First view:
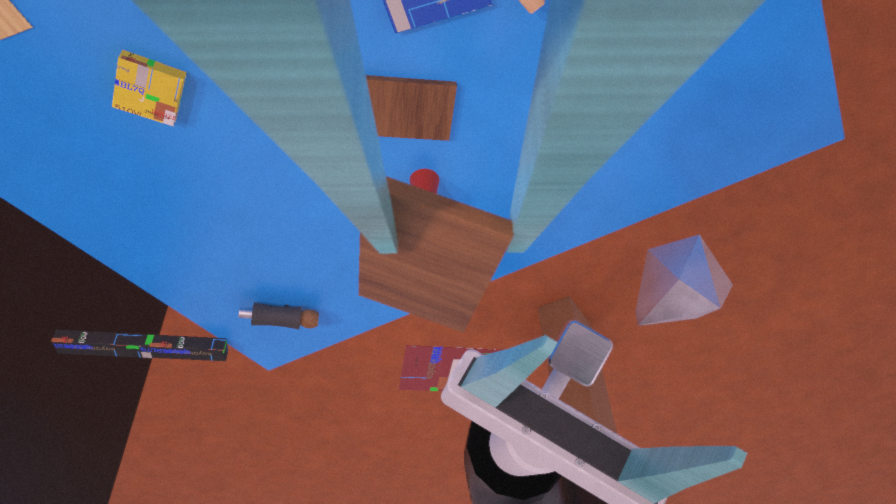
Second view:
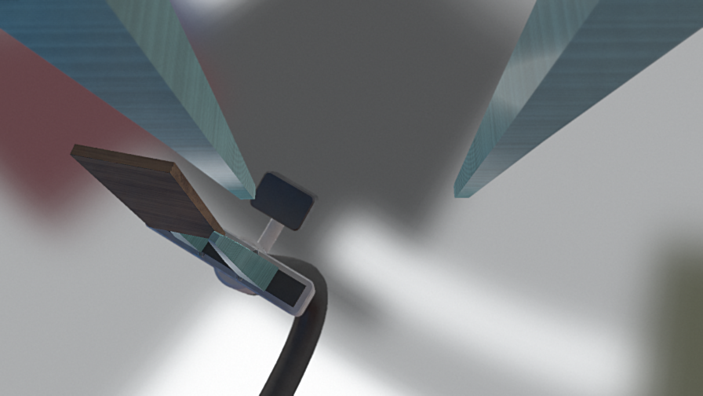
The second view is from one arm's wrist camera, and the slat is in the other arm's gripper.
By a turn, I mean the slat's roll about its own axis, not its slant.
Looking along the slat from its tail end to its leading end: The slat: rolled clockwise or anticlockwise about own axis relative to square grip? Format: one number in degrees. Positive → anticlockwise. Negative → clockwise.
-18.2
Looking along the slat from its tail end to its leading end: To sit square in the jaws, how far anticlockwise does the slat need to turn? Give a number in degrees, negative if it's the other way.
18.2
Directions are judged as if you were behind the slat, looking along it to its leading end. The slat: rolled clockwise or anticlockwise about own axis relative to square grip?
Clockwise
